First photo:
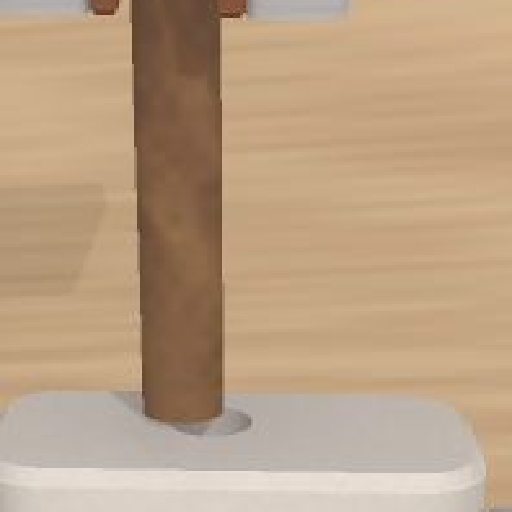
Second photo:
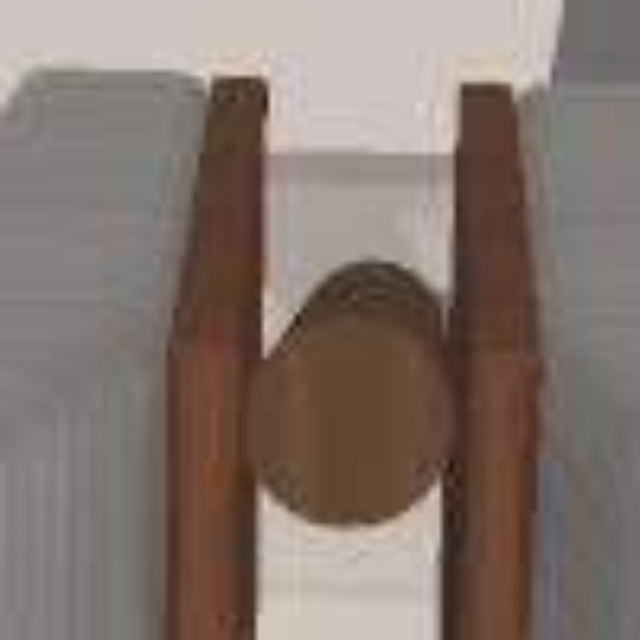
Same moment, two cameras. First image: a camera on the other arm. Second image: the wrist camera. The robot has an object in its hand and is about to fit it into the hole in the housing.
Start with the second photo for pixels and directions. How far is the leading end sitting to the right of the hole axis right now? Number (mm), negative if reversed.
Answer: -2.3

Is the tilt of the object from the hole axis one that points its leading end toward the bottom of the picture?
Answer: yes

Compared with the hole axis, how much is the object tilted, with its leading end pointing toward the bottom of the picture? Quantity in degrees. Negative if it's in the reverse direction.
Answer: 3

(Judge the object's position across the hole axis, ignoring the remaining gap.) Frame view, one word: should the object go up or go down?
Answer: down

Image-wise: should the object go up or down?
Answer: Down

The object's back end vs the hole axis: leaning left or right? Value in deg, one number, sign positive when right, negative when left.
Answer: -1
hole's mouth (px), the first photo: (210, 421)
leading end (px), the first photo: (183, 411)
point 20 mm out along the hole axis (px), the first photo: (212, 182)
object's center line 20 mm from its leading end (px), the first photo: (179, 170)
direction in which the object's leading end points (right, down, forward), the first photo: [0.00, 0.92, 0.40]
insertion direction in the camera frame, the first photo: [-0.02, 0.89, 0.45]
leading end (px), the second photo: (373, 332)
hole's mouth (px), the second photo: (421, 360)
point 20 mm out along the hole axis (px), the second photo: (428, 418)
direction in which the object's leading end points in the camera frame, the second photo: [0.03, -0.06, 1.00]
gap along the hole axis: 0.4 mm
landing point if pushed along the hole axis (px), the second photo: (373, 331)
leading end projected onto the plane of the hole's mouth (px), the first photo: (183, 415)

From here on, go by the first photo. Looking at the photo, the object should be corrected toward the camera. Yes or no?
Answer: Yes

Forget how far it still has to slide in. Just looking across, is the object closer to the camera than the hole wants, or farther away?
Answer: farther away

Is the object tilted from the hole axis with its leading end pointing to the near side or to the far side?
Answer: near side

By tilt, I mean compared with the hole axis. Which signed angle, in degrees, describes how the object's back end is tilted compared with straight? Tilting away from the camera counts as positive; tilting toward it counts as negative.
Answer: +3°
